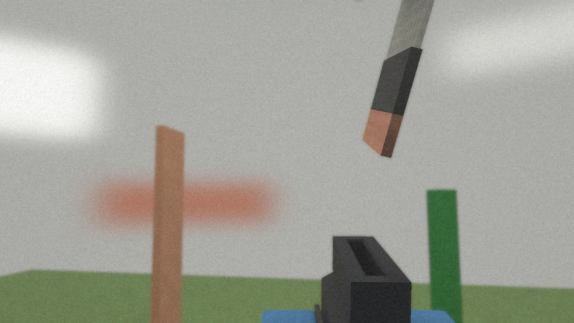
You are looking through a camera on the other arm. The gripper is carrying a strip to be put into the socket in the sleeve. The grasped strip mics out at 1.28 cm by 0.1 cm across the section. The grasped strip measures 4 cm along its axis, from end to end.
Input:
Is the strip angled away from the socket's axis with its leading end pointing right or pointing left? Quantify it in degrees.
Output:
Left, 14 degrees
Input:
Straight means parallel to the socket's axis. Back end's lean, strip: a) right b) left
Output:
a
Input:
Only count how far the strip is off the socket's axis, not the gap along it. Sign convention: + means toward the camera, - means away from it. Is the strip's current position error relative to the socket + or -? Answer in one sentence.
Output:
The error is +.
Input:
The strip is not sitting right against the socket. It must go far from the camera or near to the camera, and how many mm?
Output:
Far from the camera, by 3.7 mm.
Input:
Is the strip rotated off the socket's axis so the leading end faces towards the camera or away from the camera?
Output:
Away
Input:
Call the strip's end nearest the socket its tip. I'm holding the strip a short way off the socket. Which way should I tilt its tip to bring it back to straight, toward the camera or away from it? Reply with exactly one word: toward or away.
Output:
toward
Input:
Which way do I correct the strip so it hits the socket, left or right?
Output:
left
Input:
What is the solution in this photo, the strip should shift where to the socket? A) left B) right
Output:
A
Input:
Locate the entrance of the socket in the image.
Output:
[364, 254]
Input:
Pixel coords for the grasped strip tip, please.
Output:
[374, 147]
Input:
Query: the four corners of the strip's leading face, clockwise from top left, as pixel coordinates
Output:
[362, 139], [370, 141], [391, 158], [380, 155]
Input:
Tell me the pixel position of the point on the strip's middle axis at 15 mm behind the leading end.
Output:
[413, 6]
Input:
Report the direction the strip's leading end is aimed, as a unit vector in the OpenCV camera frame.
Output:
[-0.22, 0.96, 0.20]
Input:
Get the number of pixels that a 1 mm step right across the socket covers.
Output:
8.3
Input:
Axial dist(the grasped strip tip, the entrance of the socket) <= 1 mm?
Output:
No
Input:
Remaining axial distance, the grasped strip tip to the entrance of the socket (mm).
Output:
13.2 mm
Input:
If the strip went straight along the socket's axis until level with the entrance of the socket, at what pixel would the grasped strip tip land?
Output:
[372, 264]
